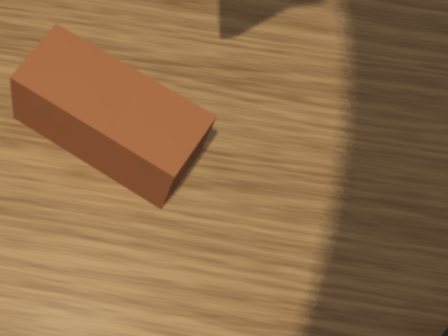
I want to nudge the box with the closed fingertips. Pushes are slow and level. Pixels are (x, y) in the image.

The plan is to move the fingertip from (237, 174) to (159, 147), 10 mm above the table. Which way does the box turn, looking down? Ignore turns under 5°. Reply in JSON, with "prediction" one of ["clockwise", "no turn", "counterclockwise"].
{"prediction": "no turn"}
